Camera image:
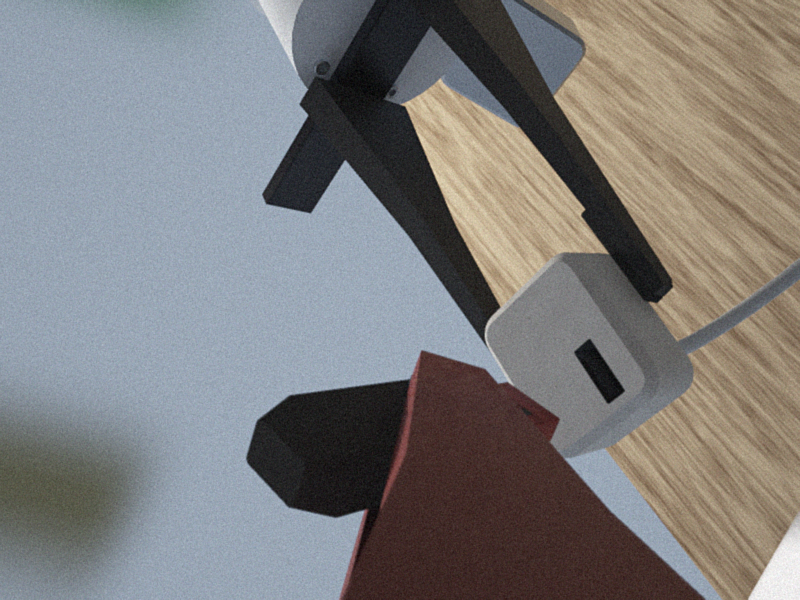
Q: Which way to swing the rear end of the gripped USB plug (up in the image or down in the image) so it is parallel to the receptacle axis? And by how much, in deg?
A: 0°
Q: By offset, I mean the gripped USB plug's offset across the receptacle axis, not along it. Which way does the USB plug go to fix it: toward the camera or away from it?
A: Away from the camera, 0.6 mm.
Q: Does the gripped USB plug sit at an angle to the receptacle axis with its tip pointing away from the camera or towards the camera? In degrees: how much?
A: 0°
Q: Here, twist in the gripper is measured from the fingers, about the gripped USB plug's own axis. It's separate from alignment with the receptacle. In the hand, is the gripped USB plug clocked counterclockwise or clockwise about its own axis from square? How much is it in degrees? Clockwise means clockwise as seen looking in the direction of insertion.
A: 0°
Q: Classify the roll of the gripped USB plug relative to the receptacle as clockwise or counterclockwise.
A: counterclockwise
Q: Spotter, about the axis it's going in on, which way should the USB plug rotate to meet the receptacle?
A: Clockwise
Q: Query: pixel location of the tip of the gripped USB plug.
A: (528, 410)
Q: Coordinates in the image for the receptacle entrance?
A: (598, 371)
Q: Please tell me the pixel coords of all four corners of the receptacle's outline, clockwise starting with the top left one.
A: (573, 352), (589, 337), (625, 391), (608, 404)
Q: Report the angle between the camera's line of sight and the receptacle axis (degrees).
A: 32°
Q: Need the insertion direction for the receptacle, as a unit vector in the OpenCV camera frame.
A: [0.70, -0.02, 0.71]
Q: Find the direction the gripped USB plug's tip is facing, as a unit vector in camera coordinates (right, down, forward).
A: [0.70, -0.02, 0.71]
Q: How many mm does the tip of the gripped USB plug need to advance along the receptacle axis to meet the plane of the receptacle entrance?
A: 25.0 mm
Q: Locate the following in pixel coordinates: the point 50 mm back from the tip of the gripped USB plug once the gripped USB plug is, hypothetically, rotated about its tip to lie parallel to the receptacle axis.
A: (292, 458)
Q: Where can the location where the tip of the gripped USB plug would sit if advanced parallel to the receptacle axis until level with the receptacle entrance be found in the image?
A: (606, 394)
